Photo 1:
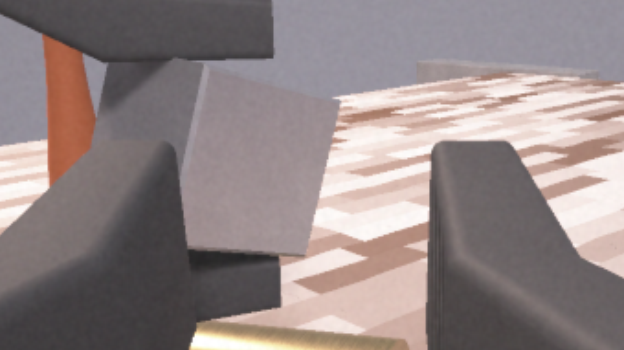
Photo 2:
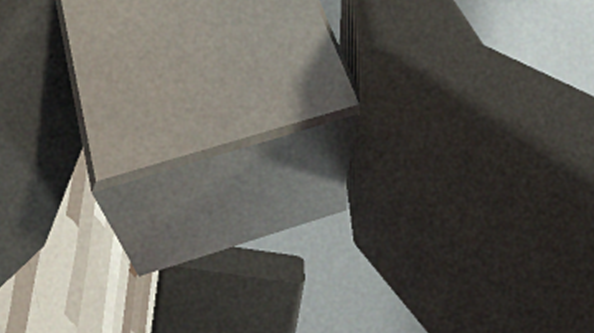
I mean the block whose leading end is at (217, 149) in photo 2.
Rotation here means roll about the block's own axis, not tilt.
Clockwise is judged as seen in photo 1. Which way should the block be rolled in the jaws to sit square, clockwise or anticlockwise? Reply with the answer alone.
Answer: Anticlockwise
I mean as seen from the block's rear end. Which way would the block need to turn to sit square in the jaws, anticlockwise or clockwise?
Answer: Clockwise
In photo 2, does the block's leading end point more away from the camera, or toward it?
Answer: Away
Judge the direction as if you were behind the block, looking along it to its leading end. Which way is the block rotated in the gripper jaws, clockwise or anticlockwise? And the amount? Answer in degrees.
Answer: Anticlockwise, 18°
